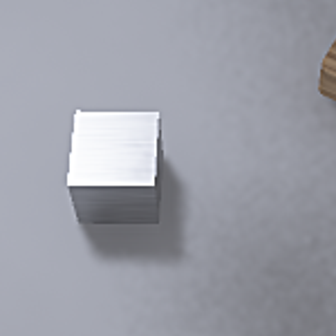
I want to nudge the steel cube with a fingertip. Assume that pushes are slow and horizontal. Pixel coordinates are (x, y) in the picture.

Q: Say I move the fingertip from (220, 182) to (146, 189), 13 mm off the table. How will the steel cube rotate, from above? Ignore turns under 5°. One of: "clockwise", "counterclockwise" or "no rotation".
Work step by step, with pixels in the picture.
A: In the picture, it goes mostly left.
The center of mass is at (118, 168).
The push's line passes below the center of mass.
Pushing left, below the center of mass, turns it clockwise.
Answer: clockwise
